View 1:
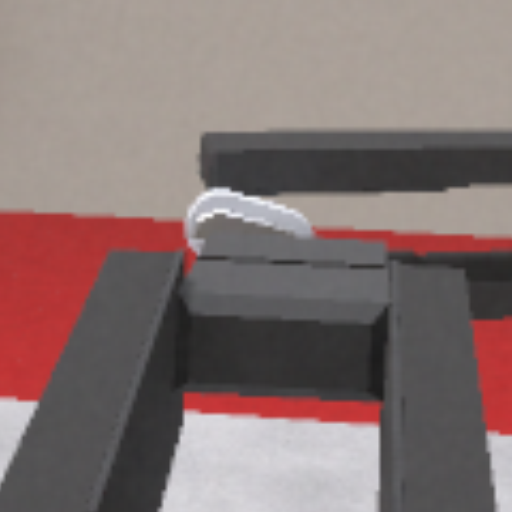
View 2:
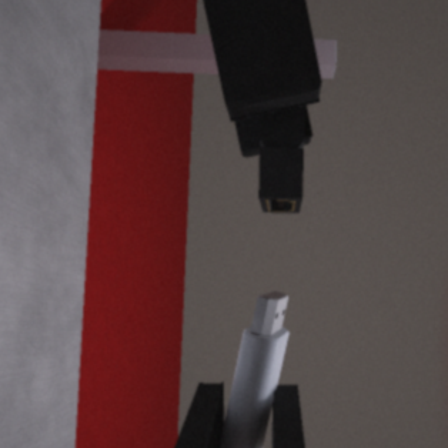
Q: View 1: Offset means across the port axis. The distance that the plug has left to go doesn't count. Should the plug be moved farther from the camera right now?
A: No

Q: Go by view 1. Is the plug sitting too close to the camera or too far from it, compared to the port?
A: Too far

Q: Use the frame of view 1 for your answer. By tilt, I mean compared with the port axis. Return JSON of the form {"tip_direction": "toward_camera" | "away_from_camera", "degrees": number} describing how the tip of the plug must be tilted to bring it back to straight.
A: {"tip_direction": "away_from_camera", "degrees": 12}

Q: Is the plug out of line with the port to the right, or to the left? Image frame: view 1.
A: left

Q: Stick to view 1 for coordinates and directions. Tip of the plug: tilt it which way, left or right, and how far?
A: 3° to the left
